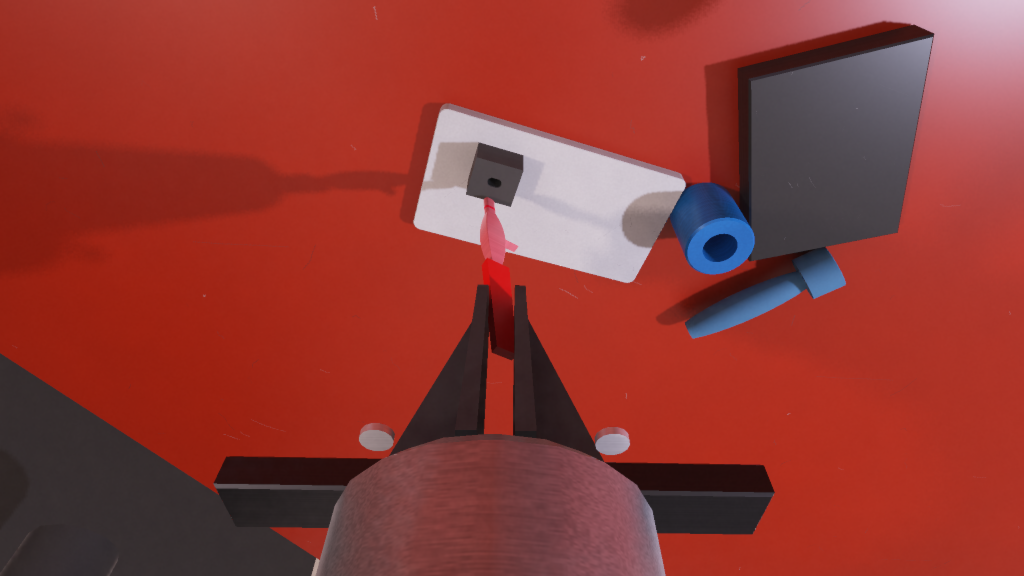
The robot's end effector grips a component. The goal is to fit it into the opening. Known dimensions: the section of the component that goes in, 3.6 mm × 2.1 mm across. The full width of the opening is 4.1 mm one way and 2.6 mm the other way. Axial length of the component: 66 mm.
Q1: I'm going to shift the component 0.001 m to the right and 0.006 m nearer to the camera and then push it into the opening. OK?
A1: No. Swing the component's tail end 5.3° to the left, pivoting on its tip. Turn it 15.7° anticlockwise, as seen from its tail end. Then make that move, and guide it straight in.
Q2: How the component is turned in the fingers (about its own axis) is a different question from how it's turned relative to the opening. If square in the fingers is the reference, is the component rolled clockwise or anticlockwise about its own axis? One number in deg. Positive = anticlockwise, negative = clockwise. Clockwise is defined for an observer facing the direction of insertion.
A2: -32.0
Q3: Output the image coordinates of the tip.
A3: (488,199)
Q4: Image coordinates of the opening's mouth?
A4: (494,182)
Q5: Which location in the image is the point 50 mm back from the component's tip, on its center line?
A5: (499,305)
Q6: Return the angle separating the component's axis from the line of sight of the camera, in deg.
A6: 30.2°
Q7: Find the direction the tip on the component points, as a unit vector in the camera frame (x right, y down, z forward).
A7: [-0.08, -0.63, 0.77]
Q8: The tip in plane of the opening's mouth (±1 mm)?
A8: yes
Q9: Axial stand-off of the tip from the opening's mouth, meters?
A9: 0.000 m
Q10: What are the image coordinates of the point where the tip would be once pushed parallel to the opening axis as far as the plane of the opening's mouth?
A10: (488,199)
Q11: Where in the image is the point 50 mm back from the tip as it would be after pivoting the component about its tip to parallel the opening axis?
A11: (480,302)
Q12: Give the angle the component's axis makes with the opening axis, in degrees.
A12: 5.3°
